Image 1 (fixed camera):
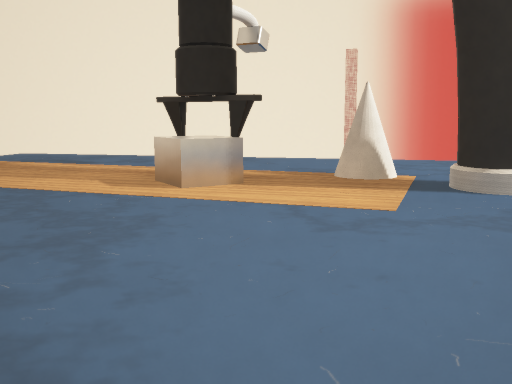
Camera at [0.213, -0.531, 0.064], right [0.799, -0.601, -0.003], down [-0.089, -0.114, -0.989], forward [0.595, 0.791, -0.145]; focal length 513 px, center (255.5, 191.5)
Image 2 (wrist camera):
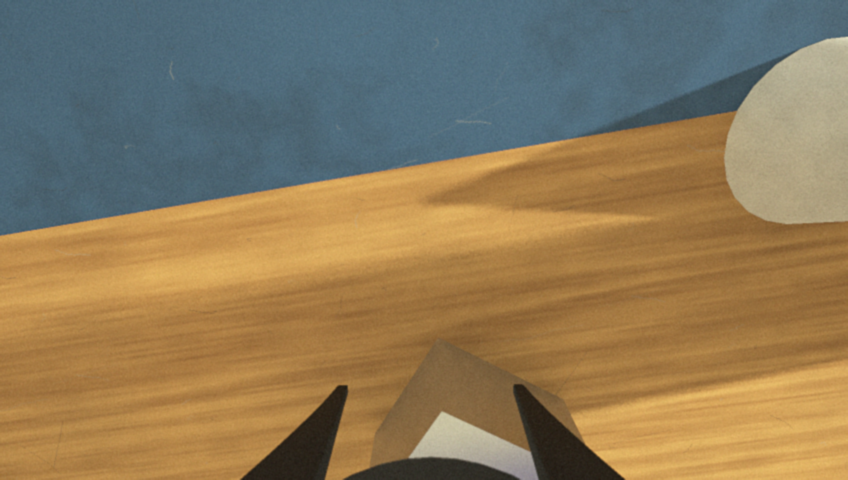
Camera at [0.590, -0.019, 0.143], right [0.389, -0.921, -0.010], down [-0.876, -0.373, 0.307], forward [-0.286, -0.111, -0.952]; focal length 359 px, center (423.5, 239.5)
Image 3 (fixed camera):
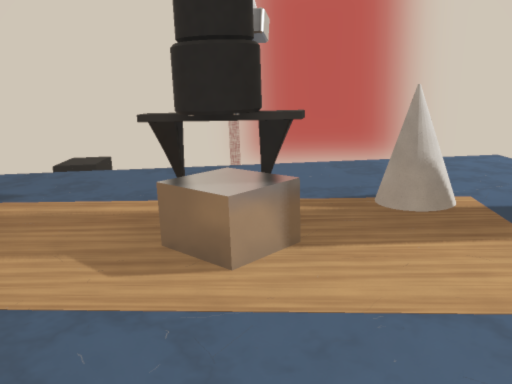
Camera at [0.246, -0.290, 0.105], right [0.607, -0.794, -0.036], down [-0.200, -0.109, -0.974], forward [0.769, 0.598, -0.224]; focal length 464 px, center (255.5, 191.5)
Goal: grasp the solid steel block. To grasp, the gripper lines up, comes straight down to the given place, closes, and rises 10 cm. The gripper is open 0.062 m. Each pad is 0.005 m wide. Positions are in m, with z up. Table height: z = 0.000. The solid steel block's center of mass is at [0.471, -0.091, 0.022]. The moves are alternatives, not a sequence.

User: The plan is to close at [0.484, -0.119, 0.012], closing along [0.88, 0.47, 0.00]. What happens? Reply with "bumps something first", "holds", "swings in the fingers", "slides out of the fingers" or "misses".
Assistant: slides out of the fingers

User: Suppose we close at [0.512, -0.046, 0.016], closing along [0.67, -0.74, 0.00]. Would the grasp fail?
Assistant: Yes
